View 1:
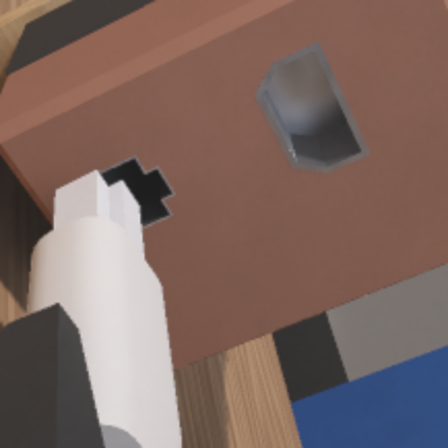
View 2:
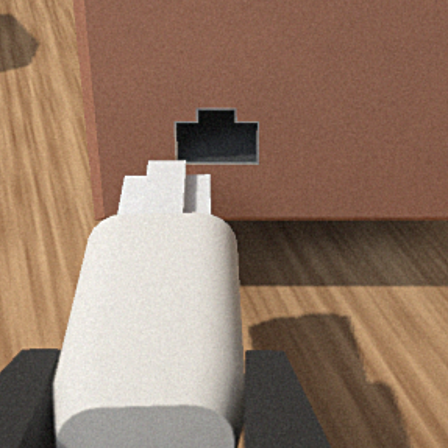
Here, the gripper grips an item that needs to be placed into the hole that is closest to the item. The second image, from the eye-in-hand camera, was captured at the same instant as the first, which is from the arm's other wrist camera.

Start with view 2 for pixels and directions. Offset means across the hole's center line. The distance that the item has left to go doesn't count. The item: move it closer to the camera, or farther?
Closer

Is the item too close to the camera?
No.

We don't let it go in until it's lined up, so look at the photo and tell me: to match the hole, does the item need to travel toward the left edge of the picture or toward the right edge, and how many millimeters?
Toward the right edge, 6 mm

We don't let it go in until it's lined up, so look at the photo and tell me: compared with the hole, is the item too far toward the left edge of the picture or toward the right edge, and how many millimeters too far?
Toward the left edge, 6 mm

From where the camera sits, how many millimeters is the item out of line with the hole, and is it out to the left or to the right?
6 mm, to the left

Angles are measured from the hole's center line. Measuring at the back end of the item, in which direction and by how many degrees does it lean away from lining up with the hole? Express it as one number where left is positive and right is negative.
-2°

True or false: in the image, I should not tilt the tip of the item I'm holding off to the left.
True

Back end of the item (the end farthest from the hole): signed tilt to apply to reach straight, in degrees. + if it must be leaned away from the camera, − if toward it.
5°

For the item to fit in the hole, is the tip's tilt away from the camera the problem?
Yes

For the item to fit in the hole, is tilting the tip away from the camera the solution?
No
